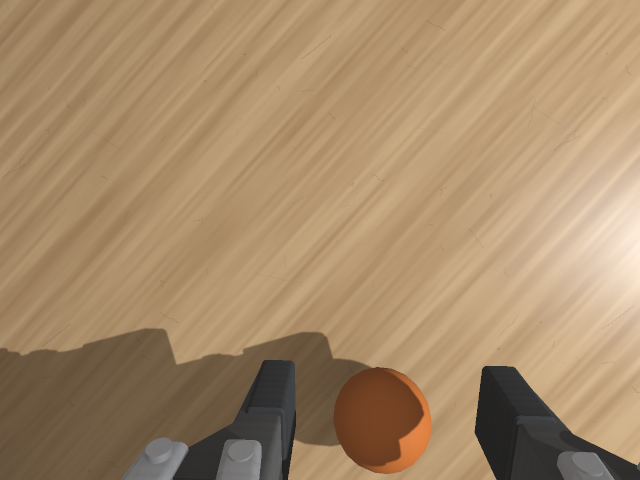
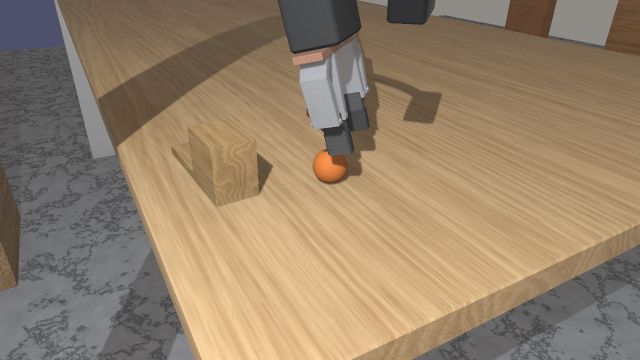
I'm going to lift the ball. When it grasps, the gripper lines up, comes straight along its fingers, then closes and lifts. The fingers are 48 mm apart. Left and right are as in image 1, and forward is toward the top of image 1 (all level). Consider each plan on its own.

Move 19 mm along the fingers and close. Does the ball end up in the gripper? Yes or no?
No

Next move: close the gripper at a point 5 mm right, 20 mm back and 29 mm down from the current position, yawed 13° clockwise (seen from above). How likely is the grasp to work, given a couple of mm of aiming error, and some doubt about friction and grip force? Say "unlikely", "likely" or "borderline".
likely

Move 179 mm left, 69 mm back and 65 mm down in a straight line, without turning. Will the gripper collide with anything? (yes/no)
yes
